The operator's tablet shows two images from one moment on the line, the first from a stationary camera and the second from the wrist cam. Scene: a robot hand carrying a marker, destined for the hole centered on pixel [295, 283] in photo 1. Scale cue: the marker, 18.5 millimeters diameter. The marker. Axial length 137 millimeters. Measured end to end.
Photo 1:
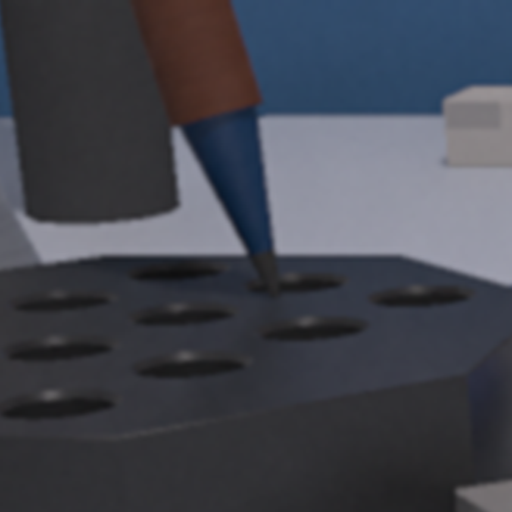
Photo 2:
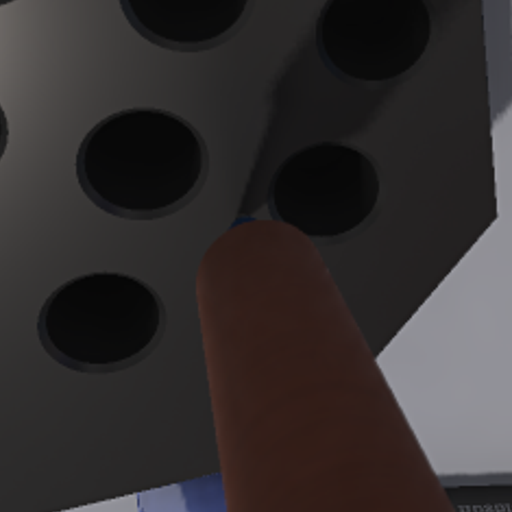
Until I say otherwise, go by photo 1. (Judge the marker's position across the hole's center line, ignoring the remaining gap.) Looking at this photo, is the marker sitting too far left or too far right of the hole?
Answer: It's sitting too far left.
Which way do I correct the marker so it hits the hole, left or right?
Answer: right
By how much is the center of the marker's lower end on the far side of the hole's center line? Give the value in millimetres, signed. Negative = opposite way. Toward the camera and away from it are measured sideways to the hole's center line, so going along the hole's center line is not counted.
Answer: -15.2
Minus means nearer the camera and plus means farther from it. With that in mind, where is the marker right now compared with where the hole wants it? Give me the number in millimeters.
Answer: -15.2 mm
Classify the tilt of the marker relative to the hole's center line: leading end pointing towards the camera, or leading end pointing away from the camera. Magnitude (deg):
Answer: towards, 9 deg
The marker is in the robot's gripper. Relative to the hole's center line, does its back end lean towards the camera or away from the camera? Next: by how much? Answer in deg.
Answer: away, 9 deg
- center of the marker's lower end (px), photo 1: [276, 297]
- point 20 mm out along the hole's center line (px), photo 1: [286, 183]
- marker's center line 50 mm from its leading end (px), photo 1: [194, 45]
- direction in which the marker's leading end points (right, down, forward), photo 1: [0.27, 0.93, 0.23]
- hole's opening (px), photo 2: [327, 194]
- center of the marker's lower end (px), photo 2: [241, 218]
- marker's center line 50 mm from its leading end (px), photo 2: [270, 311]
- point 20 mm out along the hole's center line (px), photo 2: [342, 252]
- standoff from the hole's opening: 0.4 mm
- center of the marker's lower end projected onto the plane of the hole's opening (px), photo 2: [240, 217]
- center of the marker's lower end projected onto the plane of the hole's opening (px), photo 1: [276, 299]
